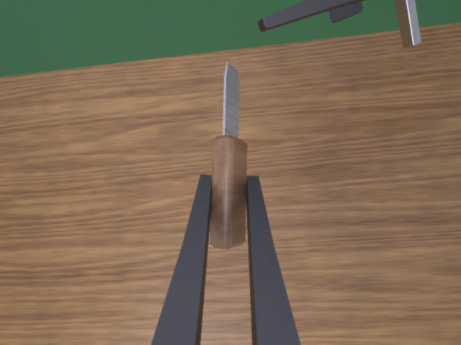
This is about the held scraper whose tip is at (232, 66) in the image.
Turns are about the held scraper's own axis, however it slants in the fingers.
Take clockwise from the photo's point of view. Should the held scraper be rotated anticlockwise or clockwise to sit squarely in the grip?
clockwise
